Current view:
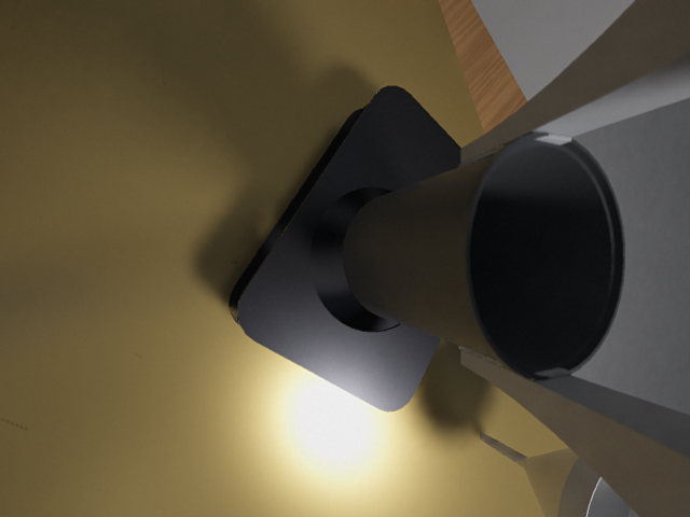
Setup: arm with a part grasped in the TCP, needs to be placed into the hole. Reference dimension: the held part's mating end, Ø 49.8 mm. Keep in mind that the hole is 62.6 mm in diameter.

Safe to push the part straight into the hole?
Yes. It's lined up and straight, so push it straight in.
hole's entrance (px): (378, 259)
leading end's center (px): (399, 256)
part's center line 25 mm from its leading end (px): (442, 256)
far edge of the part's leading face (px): (447, 256)
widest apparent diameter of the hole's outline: 146 px
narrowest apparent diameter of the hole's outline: 125 px
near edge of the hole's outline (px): (309, 259)
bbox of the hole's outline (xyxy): [310, 186, 435, 331]
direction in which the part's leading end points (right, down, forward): [-0.43, 0.00, 0.90]
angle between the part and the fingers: 9.4°
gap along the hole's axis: 13.2 mm
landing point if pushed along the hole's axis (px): (381, 256)
